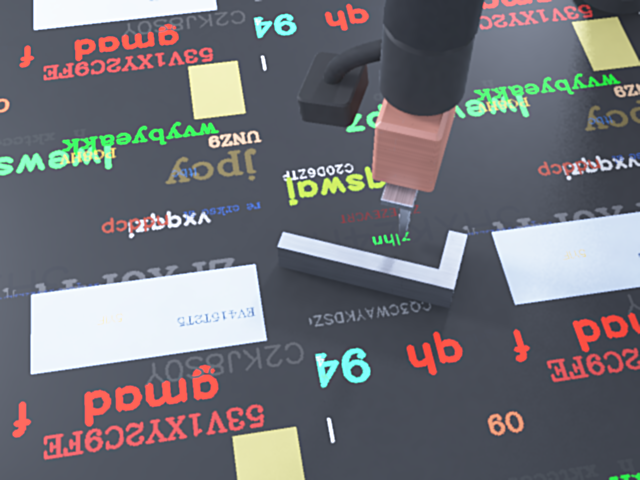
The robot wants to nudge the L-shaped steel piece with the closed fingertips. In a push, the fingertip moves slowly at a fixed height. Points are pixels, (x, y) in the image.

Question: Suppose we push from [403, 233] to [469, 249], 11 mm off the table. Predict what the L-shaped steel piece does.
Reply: It slides, and turns clockwise by about 10° (seen from above).
